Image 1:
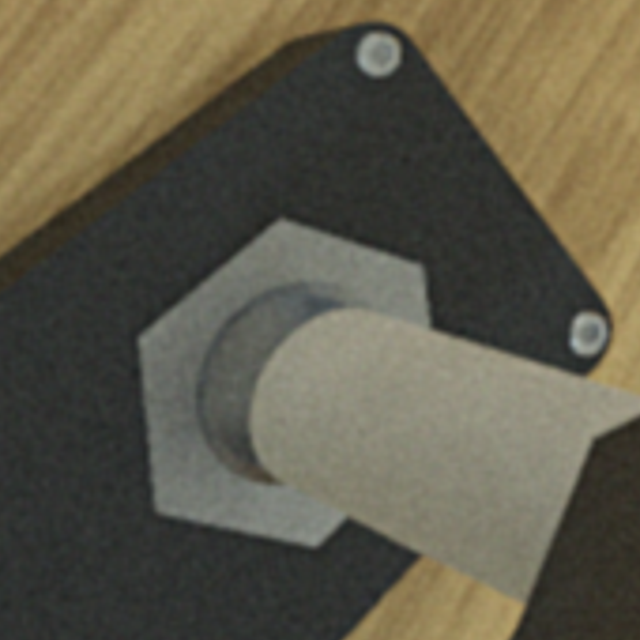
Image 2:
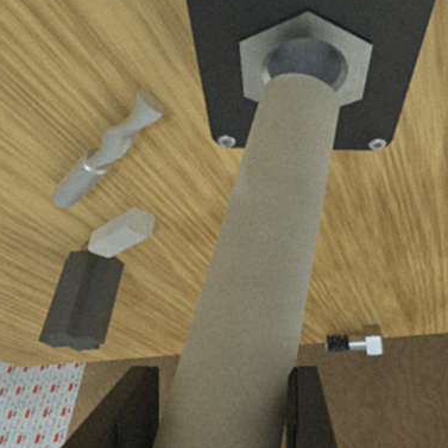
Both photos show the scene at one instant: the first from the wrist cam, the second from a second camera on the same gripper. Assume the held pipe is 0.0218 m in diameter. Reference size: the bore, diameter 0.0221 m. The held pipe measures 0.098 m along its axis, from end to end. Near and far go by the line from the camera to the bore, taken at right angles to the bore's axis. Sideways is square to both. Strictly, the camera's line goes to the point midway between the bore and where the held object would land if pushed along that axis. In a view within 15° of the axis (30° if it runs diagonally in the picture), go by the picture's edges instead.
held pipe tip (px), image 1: (335, 398)
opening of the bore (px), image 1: (298, 381)
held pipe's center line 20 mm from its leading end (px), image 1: (421, 432)
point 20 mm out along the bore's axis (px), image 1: (352, 399)
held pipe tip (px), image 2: (300, 101)
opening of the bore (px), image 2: (304, 72)
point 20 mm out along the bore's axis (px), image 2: (305, 124)
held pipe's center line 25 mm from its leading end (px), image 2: (282, 177)
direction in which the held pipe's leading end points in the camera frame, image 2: [0.18, -0.79, 0.58]
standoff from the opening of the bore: 11.6 mm
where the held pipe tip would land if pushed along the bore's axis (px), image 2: (300, 72)
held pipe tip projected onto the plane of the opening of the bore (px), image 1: (304, 387)
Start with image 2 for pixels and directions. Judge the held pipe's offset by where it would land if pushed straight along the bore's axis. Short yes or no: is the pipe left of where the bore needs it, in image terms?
Yes
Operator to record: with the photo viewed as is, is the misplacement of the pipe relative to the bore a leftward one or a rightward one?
Leftward
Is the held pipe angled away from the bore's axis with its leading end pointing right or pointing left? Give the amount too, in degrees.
11° right
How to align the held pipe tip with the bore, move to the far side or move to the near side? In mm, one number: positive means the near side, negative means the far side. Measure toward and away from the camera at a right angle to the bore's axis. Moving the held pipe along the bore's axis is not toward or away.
0.0
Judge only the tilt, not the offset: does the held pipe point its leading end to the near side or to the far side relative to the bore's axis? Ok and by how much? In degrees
3° to the near side
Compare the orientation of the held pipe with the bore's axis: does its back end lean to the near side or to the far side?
far side
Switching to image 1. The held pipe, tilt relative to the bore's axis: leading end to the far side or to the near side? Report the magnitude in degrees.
11° to the near side
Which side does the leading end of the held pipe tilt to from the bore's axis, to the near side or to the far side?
near side
